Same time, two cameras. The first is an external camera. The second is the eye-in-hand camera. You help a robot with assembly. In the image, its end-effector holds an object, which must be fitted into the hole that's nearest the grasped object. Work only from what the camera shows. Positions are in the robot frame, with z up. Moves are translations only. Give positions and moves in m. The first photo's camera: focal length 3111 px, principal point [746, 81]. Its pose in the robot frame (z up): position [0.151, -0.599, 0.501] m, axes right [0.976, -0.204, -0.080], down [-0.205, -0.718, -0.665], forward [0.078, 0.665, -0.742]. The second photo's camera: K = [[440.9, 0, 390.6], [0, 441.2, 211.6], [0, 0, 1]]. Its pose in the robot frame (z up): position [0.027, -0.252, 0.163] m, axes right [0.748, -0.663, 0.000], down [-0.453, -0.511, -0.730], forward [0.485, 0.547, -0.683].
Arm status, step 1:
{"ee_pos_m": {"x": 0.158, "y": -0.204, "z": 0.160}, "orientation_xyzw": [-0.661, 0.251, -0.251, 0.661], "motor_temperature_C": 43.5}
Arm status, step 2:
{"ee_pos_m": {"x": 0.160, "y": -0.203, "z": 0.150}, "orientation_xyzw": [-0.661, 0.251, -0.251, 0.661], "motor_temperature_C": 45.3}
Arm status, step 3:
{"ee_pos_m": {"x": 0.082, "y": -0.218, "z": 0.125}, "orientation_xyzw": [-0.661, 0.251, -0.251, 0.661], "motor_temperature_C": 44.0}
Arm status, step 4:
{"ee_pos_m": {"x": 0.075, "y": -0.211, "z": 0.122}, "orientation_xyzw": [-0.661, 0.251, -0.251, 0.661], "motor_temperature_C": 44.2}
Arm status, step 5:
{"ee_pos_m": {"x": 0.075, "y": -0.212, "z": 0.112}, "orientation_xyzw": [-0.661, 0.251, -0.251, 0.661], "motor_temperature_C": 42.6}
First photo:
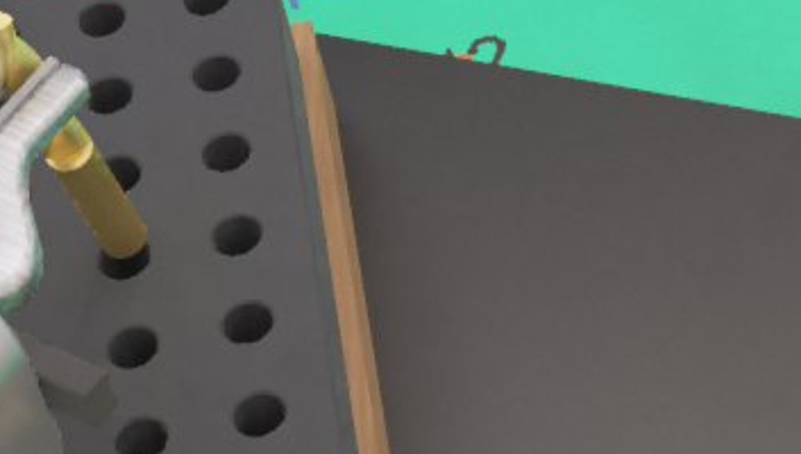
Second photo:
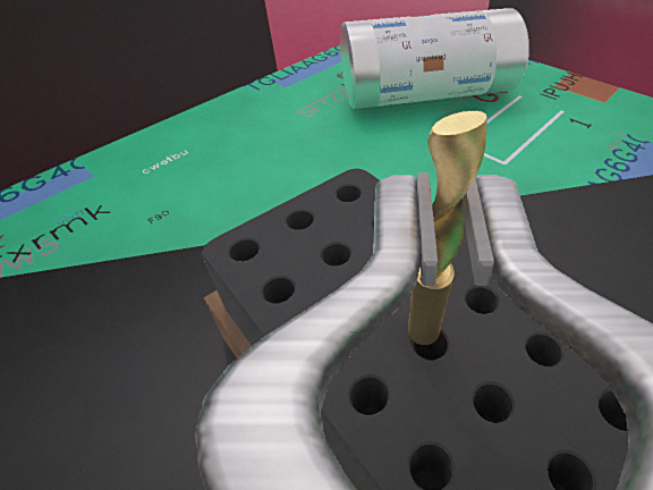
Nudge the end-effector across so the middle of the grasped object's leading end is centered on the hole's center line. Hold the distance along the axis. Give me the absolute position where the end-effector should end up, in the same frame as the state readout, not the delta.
{"x": 0.074, "y": -0.216, "z": 0.112}
